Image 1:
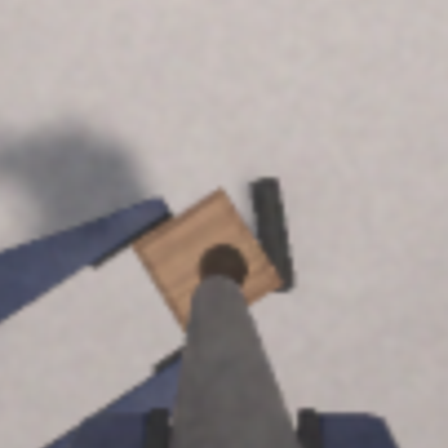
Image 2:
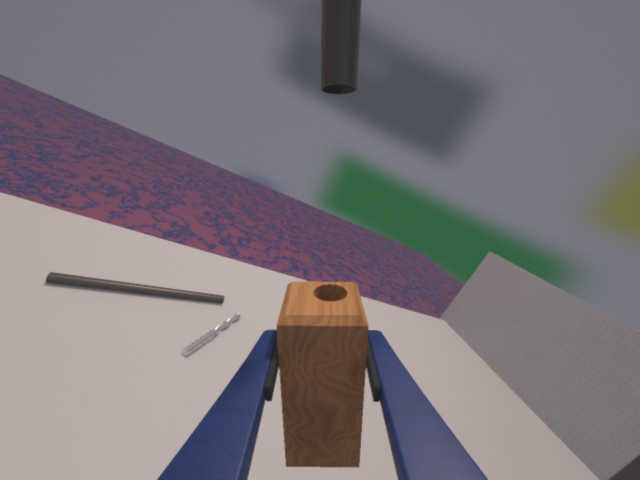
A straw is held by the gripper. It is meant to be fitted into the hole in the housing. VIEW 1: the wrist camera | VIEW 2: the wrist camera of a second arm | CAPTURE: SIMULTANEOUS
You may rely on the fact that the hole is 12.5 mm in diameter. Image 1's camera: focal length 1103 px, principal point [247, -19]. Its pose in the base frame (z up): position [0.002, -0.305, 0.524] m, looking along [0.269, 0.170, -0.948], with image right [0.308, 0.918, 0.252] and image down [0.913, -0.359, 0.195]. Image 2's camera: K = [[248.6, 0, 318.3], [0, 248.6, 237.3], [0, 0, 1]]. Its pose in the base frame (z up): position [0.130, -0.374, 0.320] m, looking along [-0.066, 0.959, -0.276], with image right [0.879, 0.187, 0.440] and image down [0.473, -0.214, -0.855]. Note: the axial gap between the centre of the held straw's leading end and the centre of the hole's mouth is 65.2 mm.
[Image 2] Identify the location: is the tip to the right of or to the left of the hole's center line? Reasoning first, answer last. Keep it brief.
Tip at [338, 89], hole at [330, 292]
Gap along the axis ≈ 65.2 mm
Pushed straight in, it lands at [335, 294]
Its miss has a component of 5.1 px to the right
Scale that way ≈ 2.76 px/mm
Offset = 5.1 / 2.76 = 1.8 mm
Answer: Right
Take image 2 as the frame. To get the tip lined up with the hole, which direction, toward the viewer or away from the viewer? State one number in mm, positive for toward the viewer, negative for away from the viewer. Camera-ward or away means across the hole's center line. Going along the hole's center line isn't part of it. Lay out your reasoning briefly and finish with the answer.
Tip at [338, 89], hole at [330, 292]
Gap along the axis ≈ 65.2 mm
Pushed straight in, it lands at [335, 294]
Its miss has a component of 1.7 px toward the viewer
Scale that way ≈ 1.41 px/mm
Offset = 1.7 / 1.41 = 1.2 mm
Answer: -1.2
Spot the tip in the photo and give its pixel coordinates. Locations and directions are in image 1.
[218, 304]
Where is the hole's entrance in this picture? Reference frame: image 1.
[222, 269]
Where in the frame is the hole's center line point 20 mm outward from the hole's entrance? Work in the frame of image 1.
[221, 275]
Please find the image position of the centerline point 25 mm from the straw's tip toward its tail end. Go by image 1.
[219, 318]
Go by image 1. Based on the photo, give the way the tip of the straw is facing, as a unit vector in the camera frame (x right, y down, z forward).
[-0.04, 0.19, 0.98]
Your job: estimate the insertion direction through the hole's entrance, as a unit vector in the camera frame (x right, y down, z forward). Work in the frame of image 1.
[-0.01, 0.19, 0.98]
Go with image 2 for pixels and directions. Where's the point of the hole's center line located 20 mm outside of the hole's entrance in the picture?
[330, 240]
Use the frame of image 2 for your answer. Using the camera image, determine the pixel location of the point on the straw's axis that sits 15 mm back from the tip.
[340, 25]
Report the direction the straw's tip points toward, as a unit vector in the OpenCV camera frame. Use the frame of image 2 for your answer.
[-0.01, 0.96, 0.28]
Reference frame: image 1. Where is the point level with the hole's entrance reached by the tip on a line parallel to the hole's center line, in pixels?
[221, 278]
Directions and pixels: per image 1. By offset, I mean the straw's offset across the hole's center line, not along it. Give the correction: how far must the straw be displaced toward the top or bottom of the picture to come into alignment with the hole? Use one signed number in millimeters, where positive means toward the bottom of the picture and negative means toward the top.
-2.2 mm
